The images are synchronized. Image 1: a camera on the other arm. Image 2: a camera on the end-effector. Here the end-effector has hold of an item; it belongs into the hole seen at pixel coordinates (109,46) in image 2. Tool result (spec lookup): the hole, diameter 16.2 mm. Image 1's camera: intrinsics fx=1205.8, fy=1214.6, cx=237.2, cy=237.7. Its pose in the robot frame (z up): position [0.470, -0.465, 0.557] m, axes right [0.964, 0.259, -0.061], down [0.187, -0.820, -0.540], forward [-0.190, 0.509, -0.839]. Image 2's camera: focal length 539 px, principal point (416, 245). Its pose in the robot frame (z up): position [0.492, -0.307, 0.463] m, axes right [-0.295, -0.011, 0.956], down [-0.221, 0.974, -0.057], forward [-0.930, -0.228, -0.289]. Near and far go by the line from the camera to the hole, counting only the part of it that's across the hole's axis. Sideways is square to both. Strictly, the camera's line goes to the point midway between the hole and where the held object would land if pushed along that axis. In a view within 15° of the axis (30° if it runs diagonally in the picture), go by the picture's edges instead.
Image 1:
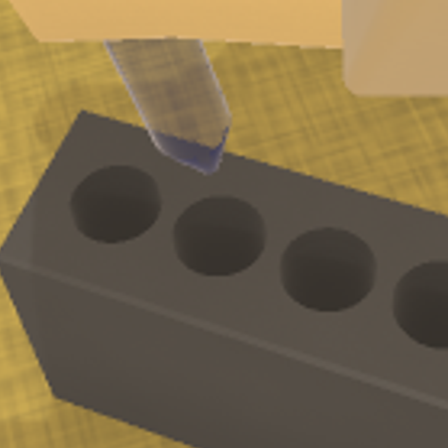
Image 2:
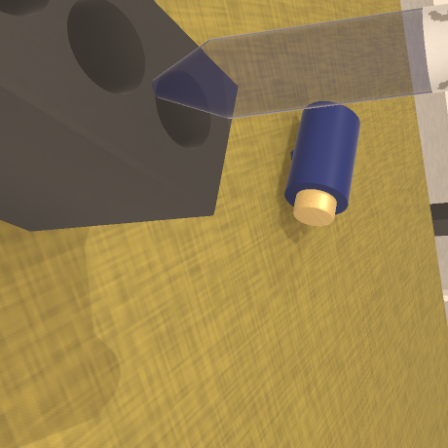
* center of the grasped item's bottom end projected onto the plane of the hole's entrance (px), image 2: (118, 95)
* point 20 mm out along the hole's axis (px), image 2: (205, 26)
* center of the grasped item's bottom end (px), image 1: (209, 165)
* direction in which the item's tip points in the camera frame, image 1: [0.23, 0.50, 0.83]
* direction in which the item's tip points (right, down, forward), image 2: [-0.99, 0.09, 0.12]
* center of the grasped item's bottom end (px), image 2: (157, 88)
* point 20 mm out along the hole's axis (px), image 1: (209, 165)
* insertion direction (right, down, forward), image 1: [0.06, 0.54, 0.84]
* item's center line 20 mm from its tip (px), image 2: (268, 73)
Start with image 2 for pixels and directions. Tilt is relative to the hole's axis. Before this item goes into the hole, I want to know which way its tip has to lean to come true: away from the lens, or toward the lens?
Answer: Away from the lens
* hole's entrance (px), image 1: (219, 235)
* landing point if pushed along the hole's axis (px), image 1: (213, 195)
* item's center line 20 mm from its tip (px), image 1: (176, 93)
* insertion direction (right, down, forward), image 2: [-0.96, 0.06, 0.29]
